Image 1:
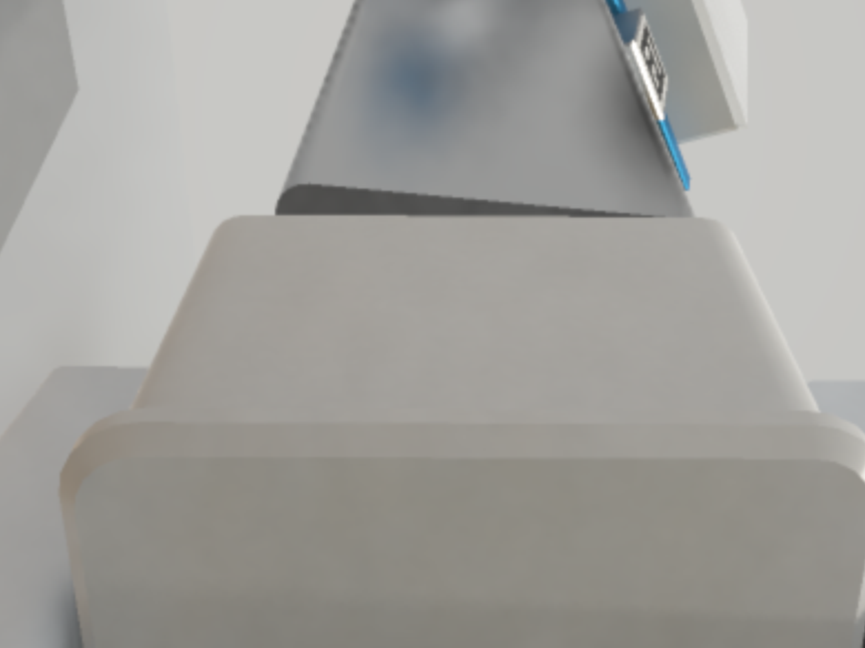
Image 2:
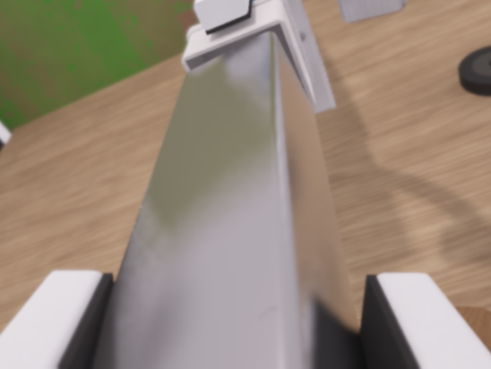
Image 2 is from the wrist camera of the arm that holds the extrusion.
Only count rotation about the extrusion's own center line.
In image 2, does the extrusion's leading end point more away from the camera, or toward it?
away

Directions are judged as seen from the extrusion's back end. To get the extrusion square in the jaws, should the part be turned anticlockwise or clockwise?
clockwise

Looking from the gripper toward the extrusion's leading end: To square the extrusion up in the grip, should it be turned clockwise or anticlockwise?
clockwise

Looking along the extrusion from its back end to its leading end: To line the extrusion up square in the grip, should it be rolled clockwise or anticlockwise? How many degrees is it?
clockwise, 29°
